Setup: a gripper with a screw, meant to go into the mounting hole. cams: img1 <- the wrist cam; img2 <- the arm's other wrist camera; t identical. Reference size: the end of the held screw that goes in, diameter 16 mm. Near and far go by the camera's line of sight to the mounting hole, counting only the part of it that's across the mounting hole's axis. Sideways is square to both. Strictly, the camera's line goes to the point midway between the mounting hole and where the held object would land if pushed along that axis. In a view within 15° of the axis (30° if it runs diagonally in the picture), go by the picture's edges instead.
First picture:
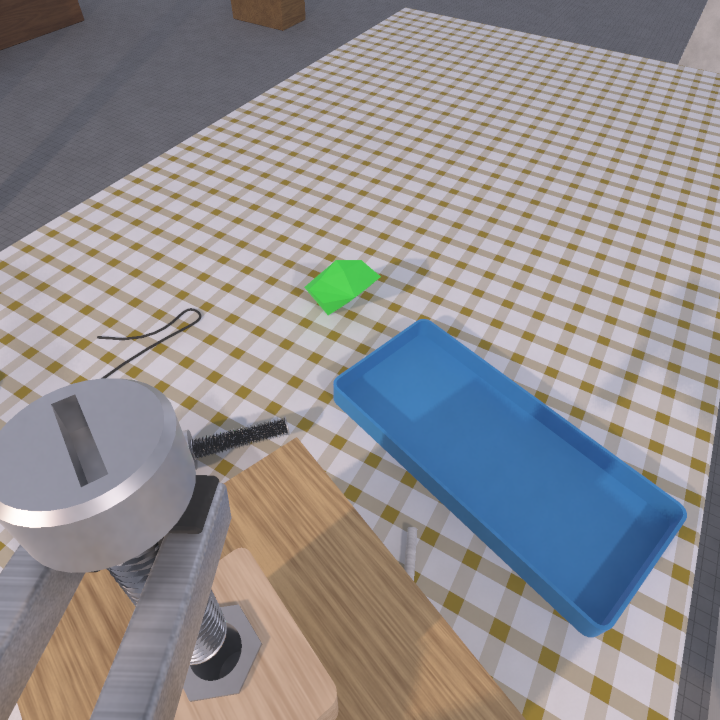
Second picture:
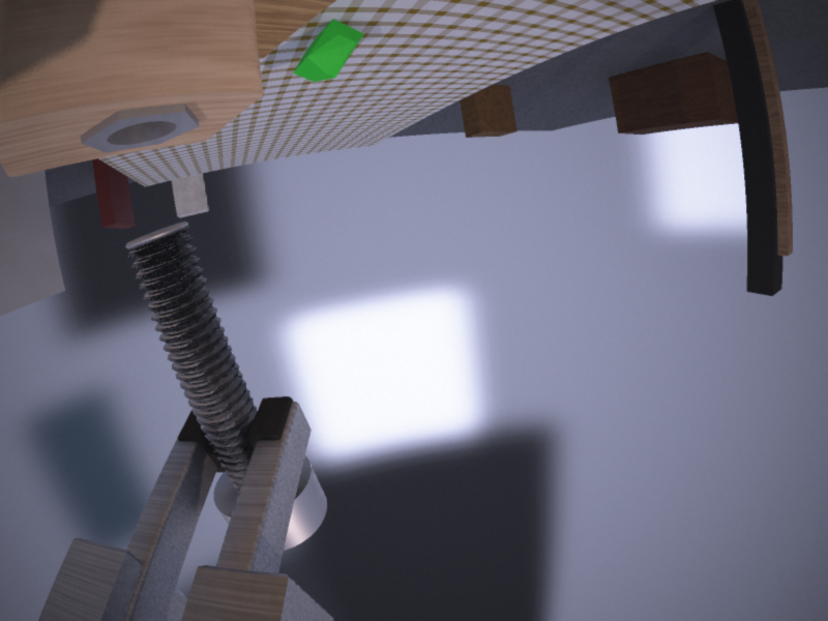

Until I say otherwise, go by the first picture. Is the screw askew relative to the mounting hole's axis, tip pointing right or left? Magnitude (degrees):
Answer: Right, 2°
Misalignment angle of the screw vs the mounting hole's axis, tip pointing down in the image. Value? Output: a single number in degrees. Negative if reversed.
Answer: 8
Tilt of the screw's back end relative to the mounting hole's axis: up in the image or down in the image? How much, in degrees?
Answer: Up, 8°
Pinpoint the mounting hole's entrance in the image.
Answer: (215, 650)
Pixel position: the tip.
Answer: (199, 634)
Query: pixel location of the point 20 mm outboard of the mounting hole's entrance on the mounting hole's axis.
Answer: (201, 636)
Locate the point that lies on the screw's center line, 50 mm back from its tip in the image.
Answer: (146, 548)
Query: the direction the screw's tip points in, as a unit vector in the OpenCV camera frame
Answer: [0.01, 0.74, 0.68]
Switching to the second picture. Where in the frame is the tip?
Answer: (156, 232)
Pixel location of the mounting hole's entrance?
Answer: (141, 133)
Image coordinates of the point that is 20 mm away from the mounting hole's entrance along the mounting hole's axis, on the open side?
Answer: (153, 219)
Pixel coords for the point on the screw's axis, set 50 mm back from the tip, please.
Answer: (229, 419)
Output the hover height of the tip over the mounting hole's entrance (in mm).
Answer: 22.9 mm
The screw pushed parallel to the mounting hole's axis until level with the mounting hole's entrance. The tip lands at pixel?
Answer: (141, 133)
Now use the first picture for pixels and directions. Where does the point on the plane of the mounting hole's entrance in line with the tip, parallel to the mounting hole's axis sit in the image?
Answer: (215, 650)
